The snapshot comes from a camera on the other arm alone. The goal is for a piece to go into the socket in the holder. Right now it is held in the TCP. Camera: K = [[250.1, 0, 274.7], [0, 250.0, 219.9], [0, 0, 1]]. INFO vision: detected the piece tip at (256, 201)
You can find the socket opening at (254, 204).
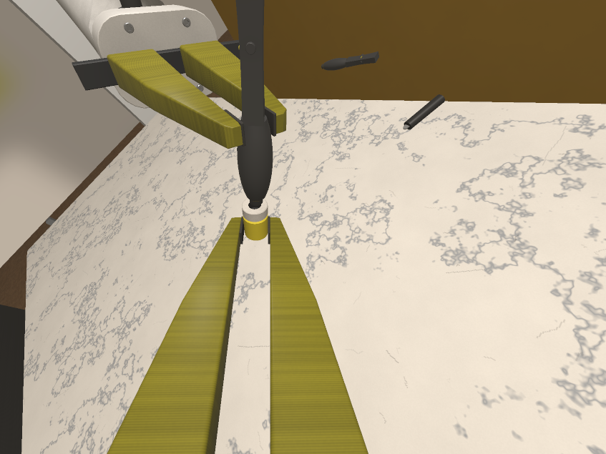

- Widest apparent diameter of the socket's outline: 13 px
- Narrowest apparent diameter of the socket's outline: 9 px
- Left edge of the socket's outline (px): (248, 205)
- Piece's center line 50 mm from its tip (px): (253, 102)
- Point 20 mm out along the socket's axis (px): (252, 174)
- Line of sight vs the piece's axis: 46°
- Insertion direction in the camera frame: [-0.01, 0.69, 0.73]
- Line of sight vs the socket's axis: 47°
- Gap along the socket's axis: 0.0072 m
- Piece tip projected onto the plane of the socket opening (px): (256, 211)

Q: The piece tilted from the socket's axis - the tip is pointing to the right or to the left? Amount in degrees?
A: Left, 1°

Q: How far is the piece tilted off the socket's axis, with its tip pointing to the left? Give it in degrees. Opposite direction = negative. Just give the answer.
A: +1

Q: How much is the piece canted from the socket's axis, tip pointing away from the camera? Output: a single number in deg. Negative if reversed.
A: +2

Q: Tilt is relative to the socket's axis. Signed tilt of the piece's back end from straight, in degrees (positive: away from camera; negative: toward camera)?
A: -2°

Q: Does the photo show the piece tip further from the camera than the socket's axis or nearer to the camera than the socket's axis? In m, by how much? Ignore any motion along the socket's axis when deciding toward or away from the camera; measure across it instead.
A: Nearer, 0.0054 m

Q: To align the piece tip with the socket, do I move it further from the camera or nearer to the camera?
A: Further

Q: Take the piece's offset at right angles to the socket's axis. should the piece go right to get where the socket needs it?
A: no

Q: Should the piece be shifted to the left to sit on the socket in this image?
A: Yes
